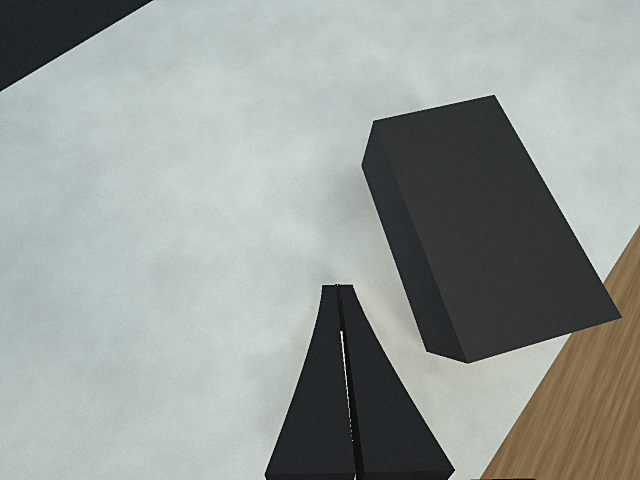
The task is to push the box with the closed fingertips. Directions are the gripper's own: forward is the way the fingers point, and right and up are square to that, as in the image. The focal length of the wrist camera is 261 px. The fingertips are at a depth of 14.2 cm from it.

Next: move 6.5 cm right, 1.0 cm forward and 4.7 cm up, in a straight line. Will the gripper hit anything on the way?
Yes

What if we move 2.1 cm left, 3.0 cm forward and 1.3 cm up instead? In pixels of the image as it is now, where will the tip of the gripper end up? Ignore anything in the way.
[299, 238]
